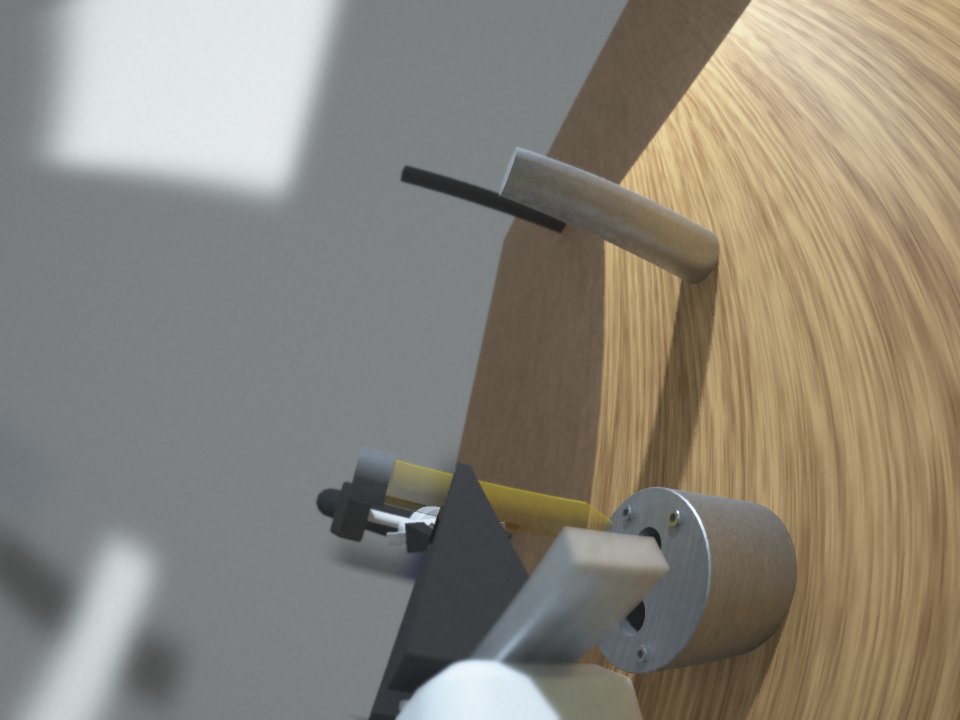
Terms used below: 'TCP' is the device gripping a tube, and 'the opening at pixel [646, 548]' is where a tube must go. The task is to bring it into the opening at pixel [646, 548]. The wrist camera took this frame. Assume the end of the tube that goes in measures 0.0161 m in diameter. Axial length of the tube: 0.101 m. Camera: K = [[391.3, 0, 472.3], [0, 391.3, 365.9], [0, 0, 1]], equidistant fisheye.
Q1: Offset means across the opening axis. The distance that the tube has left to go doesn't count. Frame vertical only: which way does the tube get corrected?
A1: Toward the bottom
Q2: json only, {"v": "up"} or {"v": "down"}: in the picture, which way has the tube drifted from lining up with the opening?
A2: {"v": "up"}
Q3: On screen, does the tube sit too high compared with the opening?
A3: Yes
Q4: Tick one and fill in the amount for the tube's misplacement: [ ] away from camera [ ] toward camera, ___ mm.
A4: Away from camera, 15.1 mm
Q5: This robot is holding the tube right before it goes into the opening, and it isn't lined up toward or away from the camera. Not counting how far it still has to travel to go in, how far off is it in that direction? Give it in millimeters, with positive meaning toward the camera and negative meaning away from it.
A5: -15.1 mm
